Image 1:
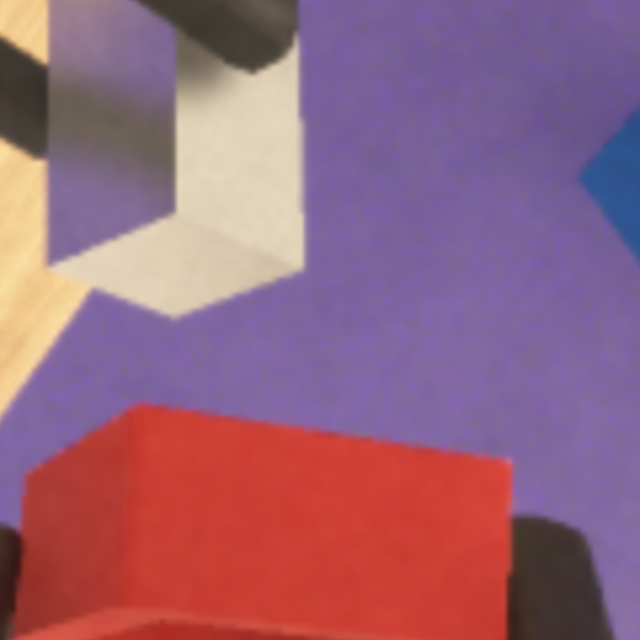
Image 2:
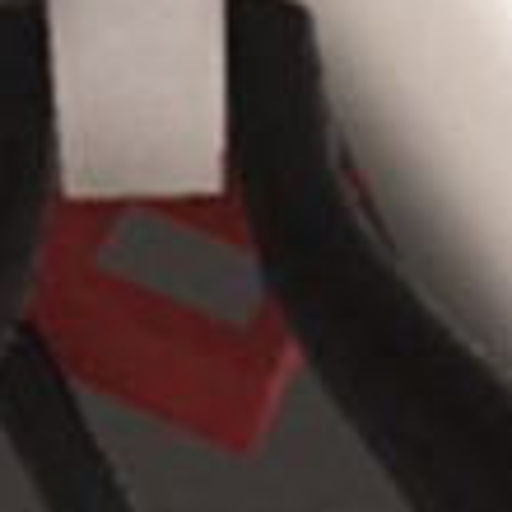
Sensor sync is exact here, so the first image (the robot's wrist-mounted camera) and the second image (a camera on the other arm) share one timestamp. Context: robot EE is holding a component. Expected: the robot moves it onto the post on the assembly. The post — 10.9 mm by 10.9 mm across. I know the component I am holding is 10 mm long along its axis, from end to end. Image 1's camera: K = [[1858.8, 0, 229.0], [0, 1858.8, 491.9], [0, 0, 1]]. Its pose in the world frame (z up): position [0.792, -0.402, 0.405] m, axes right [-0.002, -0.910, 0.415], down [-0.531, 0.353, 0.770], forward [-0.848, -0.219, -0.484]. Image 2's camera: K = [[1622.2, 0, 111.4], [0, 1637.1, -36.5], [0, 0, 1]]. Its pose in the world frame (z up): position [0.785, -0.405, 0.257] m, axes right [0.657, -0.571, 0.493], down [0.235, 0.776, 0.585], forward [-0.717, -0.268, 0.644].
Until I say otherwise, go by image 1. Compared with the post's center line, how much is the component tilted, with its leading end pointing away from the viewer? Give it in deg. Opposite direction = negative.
-5
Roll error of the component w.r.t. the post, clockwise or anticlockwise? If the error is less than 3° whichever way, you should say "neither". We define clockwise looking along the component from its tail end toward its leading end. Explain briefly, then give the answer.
Across its leading end, its midline runs from [72, 439] to [426, 491]
Matched to the post, that would run from [117, 426] to [375, 501]
So it's rolled about 26° anticlockwise
Answer: anticlockwise
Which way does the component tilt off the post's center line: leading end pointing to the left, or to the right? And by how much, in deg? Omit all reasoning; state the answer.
right, 5°
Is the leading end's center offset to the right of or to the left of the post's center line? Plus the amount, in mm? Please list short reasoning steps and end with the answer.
Leading end at [255, 466], post at [174, 269]
Gap along the axis ≈ 12.5 mm
Pushed straight on, it lands at [251, 265]
Its miss has a component of 76.9 px to the right
Scale that way ≈ 16.87 px/mm
Offset = 76.9 / 16.87 = 4.6 mm
Answer: right, 4.6 mm
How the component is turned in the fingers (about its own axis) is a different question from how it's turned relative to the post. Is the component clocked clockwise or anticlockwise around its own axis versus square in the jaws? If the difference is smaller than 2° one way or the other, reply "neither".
clockwise
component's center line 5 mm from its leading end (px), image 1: [250, 552]
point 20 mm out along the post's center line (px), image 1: [177, 597]
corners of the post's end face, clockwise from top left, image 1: [44, 268], [175, 213], [304, 269], [174, 317]
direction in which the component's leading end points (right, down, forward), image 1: [0.07, -0.98, 0.19]
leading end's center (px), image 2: [189, 218]
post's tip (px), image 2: [141, 136]
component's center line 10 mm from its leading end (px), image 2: [175, 296]
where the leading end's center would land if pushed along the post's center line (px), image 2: [188, 106]
